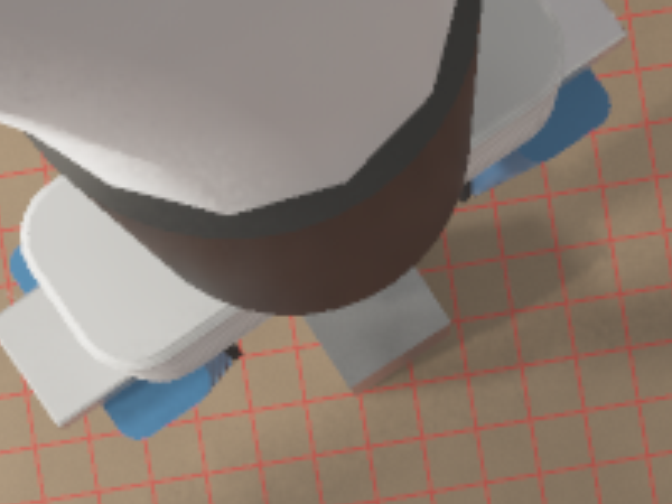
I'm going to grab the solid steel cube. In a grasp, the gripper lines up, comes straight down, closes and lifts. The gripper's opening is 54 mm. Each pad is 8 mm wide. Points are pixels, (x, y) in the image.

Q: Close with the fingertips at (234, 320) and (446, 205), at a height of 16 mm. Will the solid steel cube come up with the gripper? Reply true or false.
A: true
